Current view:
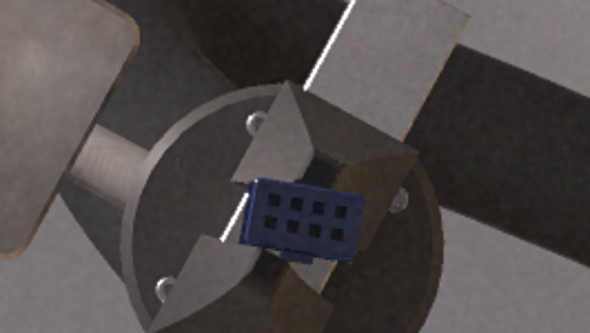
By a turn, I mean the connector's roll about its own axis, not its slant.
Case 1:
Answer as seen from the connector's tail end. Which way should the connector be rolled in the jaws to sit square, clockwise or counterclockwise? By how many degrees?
counterclockwise, 18.6°
